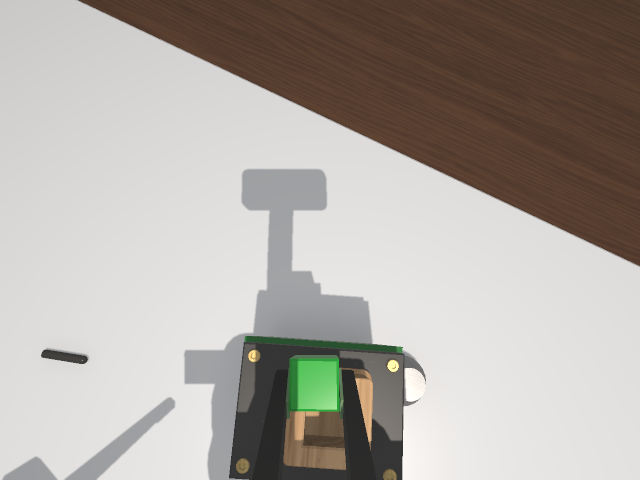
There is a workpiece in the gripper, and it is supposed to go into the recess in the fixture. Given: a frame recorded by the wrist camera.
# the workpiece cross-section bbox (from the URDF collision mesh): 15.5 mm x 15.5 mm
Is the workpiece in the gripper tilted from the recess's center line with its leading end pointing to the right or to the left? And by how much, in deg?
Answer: 1° right

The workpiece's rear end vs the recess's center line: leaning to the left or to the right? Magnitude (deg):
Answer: 1° left

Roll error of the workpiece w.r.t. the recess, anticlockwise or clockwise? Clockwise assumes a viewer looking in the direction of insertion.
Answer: Anticlockwise

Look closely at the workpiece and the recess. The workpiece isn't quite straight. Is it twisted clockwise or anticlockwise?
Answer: anticlockwise

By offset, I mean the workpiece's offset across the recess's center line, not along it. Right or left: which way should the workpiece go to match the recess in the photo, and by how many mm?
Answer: Right, 4.8 mm

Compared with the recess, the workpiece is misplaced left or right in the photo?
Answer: Left

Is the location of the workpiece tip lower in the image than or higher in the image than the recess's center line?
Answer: Higher

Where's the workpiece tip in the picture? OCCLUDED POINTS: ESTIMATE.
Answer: (316, 375)

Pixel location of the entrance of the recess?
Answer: (328, 421)

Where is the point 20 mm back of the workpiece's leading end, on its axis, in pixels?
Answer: (315, 381)

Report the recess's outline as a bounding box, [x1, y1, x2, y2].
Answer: [302, 394, 354, 449]

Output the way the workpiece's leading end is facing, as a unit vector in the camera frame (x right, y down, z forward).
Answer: [0.01, 0.24, 0.97]

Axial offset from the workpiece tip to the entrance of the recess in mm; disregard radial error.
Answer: Can't tell exactly from nearly end-on: about 0 to 8 mm. A look from the side would settle it.

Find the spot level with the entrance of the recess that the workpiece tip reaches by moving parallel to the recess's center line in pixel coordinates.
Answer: (316, 375)
